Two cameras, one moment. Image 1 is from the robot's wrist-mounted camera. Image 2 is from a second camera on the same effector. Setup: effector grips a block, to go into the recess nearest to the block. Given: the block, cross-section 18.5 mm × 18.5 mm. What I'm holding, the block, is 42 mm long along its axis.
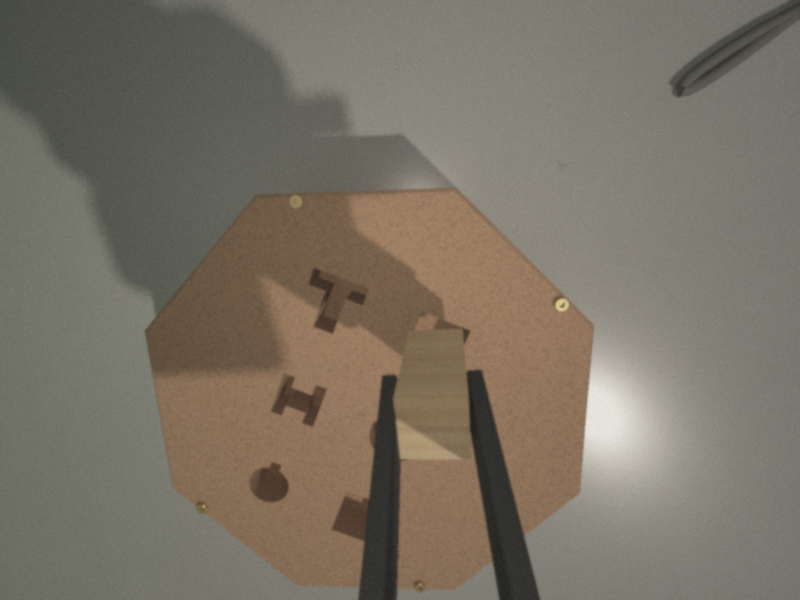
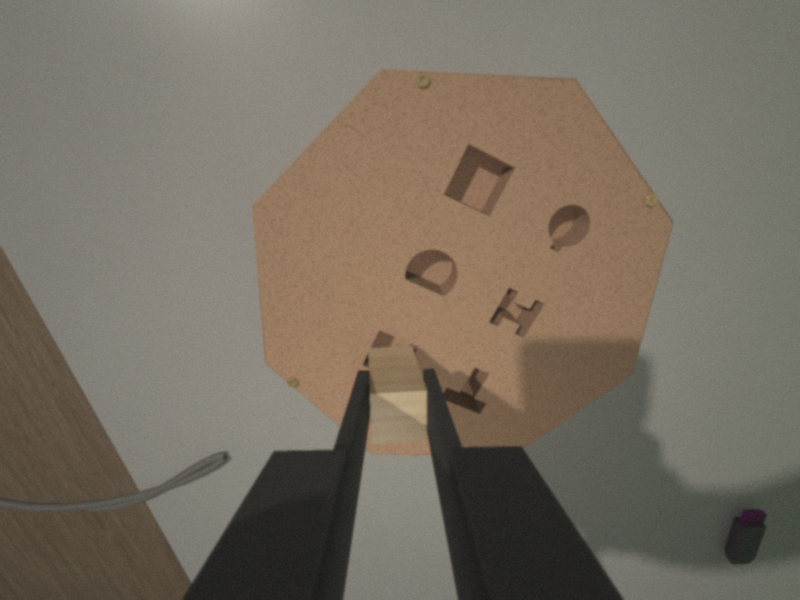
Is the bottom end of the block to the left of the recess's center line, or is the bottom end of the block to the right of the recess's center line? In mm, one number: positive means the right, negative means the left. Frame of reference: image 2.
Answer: 0
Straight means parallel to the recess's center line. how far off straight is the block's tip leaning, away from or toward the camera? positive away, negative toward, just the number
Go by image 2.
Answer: +6°
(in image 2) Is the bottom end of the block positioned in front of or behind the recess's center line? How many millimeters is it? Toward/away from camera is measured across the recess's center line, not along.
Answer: 0 mm
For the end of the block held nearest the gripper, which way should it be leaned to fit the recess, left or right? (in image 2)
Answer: left
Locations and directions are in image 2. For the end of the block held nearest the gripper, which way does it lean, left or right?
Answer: right
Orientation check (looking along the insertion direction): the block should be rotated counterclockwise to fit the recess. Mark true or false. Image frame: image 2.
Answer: False
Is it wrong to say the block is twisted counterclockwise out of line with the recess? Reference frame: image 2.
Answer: No
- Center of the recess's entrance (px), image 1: [436, 344]
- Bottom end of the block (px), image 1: [436, 353]
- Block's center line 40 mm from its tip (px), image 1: [433, 425]
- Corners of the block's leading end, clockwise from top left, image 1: [408, 330], [462, 328], [464, 376], [412, 377]
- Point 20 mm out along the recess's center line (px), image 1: [439, 365]
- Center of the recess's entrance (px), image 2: [390, 355]
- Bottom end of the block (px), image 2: [390, 367]
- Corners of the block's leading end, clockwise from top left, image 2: [368, 348], [411, 346], [412, 386], [369, 388]
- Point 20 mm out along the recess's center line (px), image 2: [389, 379]
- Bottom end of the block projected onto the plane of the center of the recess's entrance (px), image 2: [390, 356]
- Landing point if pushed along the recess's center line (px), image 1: [435, 344]
